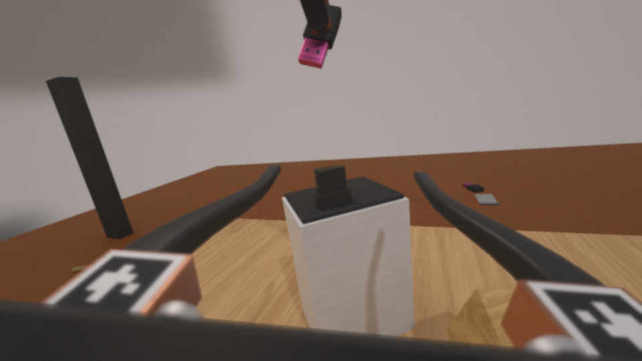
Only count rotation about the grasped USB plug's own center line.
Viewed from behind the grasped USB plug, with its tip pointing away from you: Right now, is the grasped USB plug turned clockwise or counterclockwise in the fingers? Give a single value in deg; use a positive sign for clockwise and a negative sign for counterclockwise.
12
